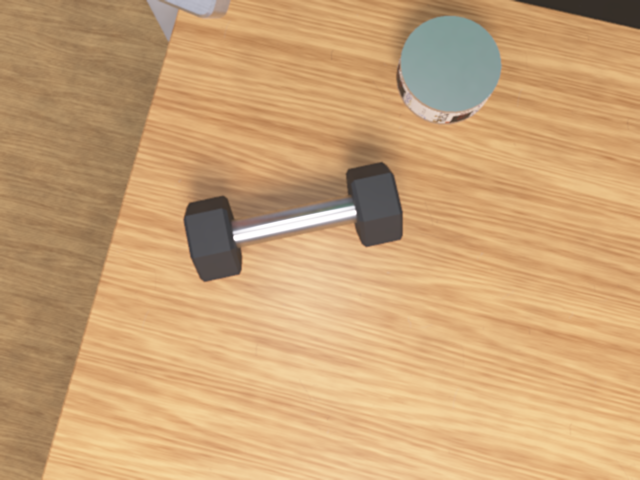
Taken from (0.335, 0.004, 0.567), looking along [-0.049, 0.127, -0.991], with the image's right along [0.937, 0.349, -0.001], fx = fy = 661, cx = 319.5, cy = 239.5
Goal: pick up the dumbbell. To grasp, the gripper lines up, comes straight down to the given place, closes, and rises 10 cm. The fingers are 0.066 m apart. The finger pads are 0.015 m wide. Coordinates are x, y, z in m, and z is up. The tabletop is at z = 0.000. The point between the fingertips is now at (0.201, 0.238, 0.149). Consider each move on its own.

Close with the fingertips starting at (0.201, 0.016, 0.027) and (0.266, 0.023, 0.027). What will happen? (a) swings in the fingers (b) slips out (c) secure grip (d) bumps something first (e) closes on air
b

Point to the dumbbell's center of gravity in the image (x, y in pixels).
(294, 221)

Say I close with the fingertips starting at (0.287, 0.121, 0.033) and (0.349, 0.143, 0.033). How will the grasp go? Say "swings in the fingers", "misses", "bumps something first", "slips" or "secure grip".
slips
